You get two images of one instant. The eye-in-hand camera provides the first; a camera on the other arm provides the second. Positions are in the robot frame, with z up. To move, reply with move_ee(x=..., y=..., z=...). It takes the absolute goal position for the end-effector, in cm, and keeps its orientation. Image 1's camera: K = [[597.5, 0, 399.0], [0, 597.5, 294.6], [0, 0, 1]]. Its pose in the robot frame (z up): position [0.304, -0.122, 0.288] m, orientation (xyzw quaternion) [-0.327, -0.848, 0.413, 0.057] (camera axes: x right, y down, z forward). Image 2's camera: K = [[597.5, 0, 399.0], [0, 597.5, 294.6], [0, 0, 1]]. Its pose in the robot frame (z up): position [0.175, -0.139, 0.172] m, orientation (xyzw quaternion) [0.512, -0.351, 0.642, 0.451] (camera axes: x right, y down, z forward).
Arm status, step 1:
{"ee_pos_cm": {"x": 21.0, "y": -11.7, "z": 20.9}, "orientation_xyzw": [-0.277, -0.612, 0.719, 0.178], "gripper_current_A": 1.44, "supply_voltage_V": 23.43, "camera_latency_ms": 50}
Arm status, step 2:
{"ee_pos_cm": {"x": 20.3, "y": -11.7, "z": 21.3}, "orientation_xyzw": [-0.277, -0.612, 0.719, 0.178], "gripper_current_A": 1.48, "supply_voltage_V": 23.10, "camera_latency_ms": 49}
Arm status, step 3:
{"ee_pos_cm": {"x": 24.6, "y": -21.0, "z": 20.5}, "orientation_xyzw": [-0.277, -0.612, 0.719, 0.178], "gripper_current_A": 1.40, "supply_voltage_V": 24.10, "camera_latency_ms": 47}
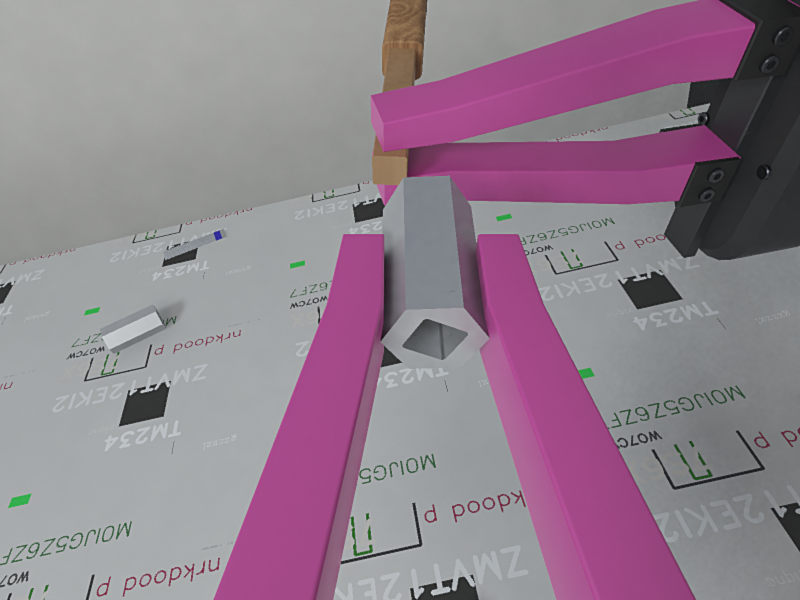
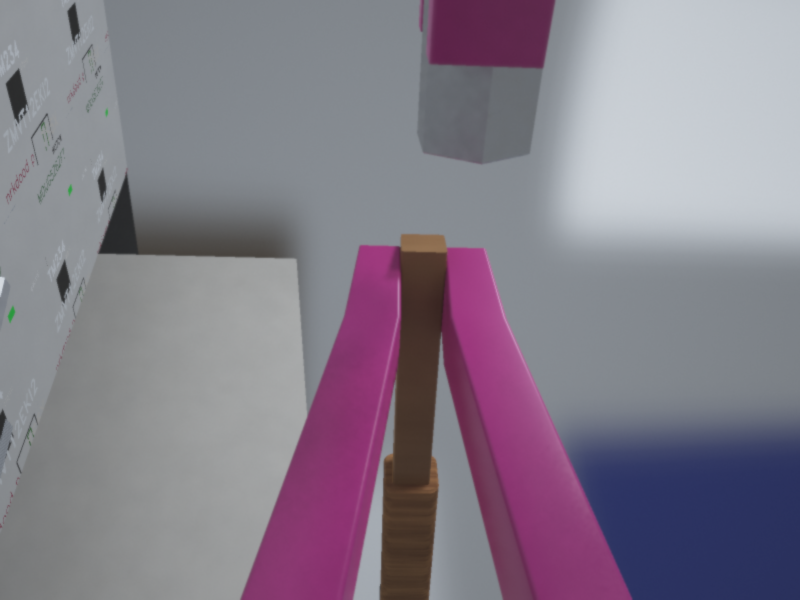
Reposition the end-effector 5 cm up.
move_ee(x=24.6, y=-21.0, z=25.5)
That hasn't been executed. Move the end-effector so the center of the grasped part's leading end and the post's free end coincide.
move_ee(x=23.9, y=-23.6, z=20.2)
